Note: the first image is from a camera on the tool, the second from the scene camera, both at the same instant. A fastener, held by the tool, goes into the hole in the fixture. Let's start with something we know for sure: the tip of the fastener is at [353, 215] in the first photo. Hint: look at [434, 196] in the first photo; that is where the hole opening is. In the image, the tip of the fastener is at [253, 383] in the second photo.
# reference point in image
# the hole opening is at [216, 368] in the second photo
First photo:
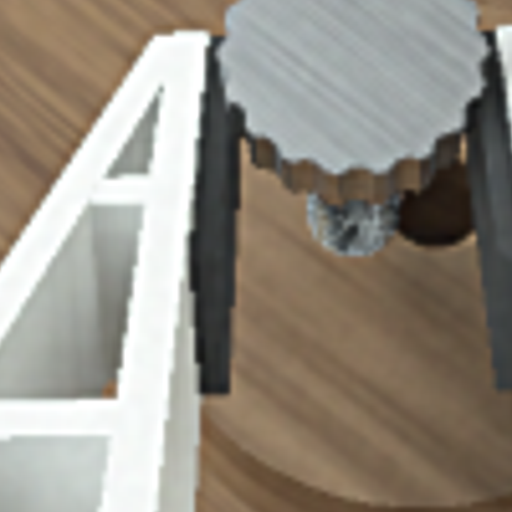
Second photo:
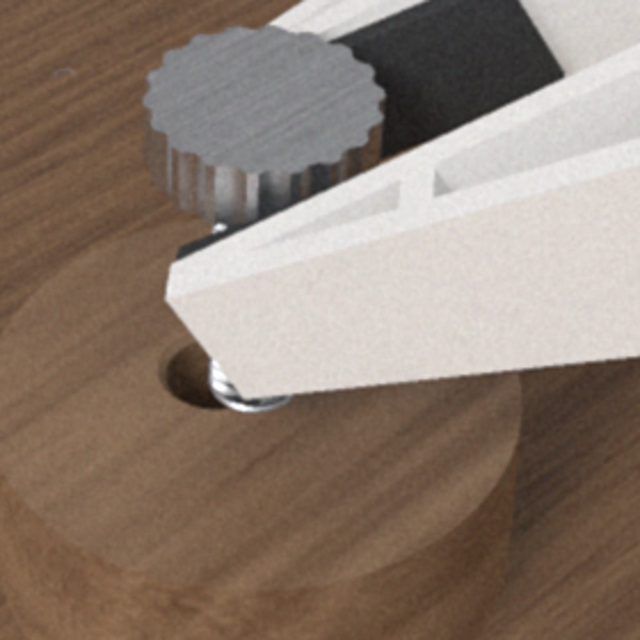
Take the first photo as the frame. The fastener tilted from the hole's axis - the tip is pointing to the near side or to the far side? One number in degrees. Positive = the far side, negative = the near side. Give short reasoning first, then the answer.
Tip at [353, 215]
30 mm back along its center line: [352, 60]
If it were straight, that would be at [357, 50]
The difference has a component of 9.8 px to the near side
At about 12.26 px/mm, that's 9.8 / 12.26 = 0.8 mm
Its top leans asin(0.8 / 30) = 2° that way, so its tip points to the far side
Answer: 2
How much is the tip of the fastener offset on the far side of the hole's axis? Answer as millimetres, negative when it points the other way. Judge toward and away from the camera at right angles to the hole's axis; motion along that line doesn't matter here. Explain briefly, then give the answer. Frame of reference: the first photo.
The first photo: tip at [353, 215], hole at [434, 196]
The second photo: tip at [253, 383], hole at [216, 368]
Let g be the gap along the axis, d the offset away from the first photo's camera, and s the offset to the right in the first photo
s ≈ -6.9 mm
In the first photo it looks -2.4 mm out along the axis: 0.41 g + 0.91 d + 0.04 s = -2.4
In the second photo it looks -1.3 mm out along the axis: 0.73 g + 0.14 d + 0.67 s = -1.3
Solving: g = 5.5 mm, d = -4.8 mm
Answer: -4.8
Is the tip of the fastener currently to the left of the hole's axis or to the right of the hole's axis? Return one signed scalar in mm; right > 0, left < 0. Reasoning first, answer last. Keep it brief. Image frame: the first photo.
Tip at [353, 215], hole at [434, 196]
Gap along the axis ≈ 5.6 mm
Pushed straight in, it lands at [353, 240]
Its miss has a component of 78.3 px left
Scale that way ≈ 11.32 px/mm
Offset = 78.3 / 11.32 = 6.9 mm
Answer: -6.9
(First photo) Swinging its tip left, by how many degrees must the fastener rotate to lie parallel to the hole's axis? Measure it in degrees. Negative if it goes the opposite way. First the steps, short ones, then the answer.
Tip at [353, 215]
30 mm back along its center line: [352, 60]
If it were straight, that would be at [357, 50]
The difference has a component of 3.7 px left
At about 13.87 px/mm, that's 3.7 / 13.87 = 0.3 mm
Its top leans asin(0.3 / 30) = 1° that way, so its tip points right
Answer: 1
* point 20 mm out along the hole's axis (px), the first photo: [445, 95]
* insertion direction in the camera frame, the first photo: [0.03, 0.50, 0.87]
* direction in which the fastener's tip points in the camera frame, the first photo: [0.04, 0.48, 0.88]
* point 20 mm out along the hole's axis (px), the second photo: [214, 198]
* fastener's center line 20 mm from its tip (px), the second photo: [259, 208]
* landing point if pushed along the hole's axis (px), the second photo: [253, 428]
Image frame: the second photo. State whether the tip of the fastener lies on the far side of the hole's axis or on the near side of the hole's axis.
near side
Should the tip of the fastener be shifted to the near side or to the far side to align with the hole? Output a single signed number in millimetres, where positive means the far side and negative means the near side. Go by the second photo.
7.7
